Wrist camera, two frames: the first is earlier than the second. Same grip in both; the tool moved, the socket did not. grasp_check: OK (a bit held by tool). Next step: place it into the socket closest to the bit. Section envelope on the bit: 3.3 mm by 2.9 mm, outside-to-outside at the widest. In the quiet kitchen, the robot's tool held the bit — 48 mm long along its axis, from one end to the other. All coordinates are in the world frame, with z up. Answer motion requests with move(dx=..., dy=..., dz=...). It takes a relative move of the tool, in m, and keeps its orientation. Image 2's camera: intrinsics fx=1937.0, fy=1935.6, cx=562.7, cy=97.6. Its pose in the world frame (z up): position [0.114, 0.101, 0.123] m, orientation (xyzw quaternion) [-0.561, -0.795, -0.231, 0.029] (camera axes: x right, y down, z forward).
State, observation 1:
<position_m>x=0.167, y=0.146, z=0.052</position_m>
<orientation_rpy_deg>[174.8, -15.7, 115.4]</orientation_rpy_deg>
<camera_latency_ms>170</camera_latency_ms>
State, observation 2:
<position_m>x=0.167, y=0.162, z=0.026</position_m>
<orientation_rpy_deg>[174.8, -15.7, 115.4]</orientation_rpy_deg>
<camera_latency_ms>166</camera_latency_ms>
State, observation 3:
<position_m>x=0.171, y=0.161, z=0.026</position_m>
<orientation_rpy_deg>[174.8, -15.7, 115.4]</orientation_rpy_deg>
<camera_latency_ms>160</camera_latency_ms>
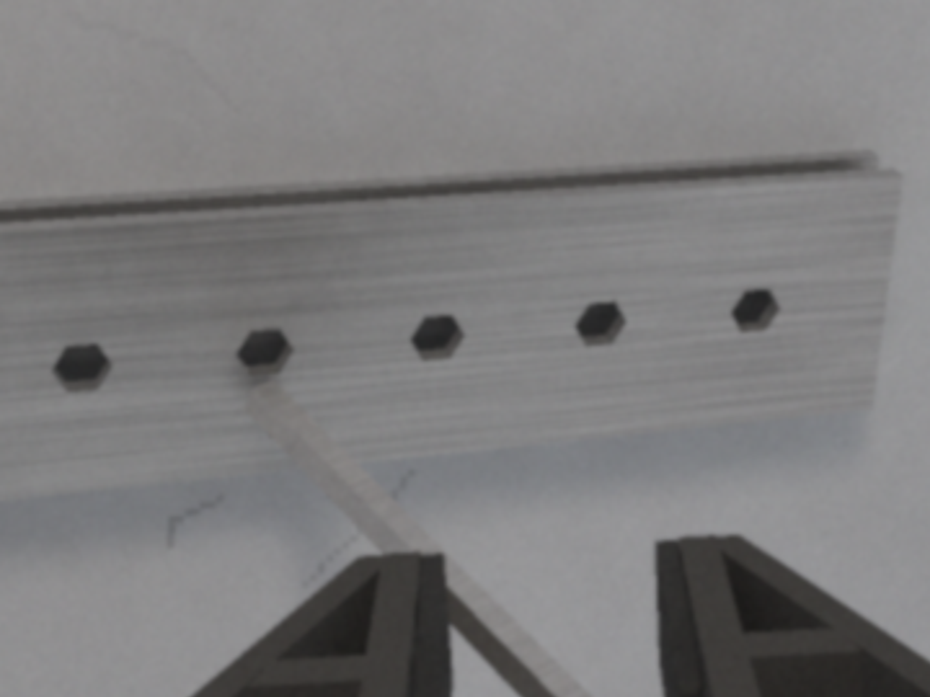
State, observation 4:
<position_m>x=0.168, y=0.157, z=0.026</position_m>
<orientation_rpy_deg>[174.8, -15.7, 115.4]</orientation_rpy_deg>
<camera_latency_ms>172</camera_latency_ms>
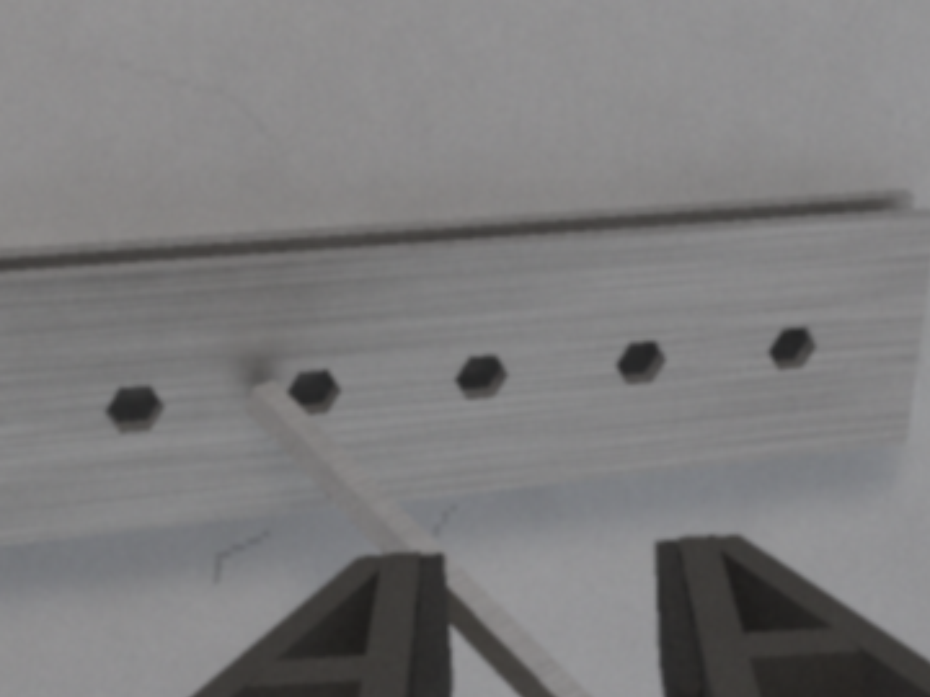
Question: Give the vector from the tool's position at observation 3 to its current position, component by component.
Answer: x=-0.003, y=-0.004, z=0.000
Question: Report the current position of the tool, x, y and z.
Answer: x=0.168, y=0.157, z=0.026
